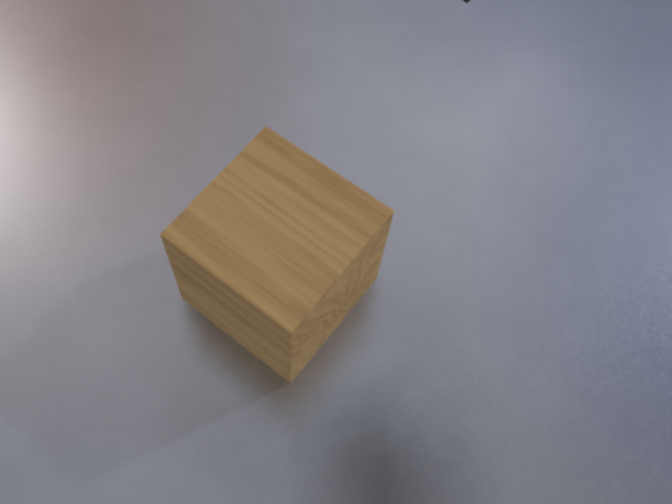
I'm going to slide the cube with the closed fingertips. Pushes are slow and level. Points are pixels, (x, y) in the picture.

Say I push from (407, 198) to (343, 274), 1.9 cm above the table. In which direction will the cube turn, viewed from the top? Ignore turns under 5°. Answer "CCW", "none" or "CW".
CW
